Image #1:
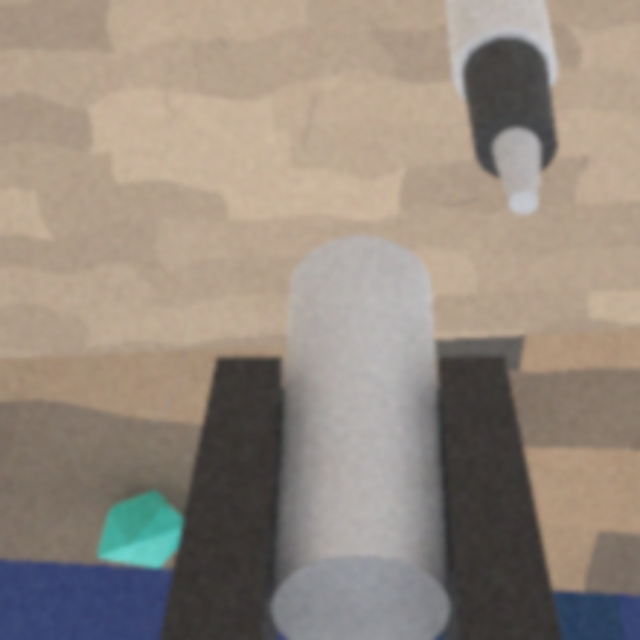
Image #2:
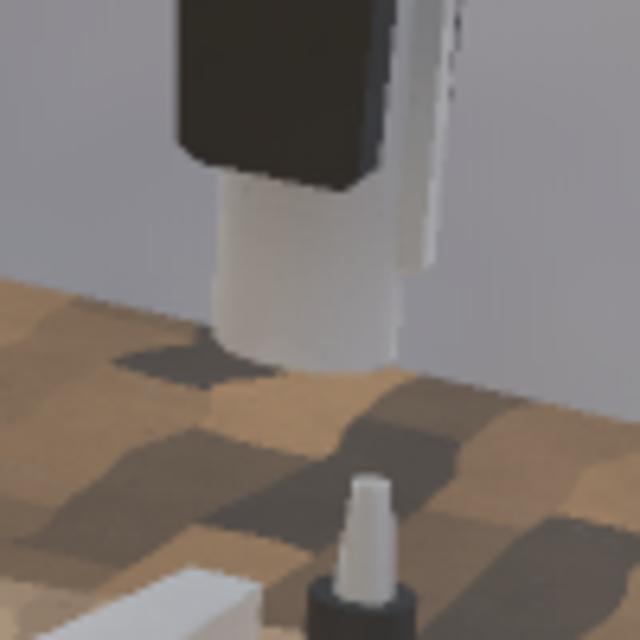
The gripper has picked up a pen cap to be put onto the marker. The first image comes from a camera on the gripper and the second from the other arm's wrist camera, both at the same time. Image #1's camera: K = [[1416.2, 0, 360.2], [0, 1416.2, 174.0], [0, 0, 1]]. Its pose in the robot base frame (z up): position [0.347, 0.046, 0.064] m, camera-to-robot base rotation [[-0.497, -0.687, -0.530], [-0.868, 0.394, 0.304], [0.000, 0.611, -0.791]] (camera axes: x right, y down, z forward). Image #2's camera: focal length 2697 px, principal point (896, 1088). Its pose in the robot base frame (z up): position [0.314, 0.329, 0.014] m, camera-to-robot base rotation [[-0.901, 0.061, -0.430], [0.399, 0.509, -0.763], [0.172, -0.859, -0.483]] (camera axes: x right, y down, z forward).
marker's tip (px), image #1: (524, 202)
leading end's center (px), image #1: (360, 287)
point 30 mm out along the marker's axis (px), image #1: (550, 383)
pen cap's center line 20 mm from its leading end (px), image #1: (360, 424)
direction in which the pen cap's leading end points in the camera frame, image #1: [0.00, -0.61, 0.79]
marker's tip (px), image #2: (372, 482)
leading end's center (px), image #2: (305, 347)
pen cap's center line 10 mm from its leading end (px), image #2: (313, 230)
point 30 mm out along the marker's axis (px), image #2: (398, 162)
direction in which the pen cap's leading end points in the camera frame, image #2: [-0.17, 0.86, 0.48]
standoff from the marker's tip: 17 mm
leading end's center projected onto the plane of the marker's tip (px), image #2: (292, 538)
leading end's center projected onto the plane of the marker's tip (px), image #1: (360, 190)
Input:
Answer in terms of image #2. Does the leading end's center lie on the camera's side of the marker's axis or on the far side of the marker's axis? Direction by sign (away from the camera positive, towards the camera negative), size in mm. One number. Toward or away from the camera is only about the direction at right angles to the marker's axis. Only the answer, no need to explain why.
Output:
-19
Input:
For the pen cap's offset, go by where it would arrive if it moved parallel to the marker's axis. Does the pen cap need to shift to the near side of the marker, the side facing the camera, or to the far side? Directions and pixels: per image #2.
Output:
far
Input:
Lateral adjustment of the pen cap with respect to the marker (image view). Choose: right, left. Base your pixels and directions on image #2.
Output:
Right
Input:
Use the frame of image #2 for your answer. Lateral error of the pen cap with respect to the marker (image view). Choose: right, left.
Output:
Left
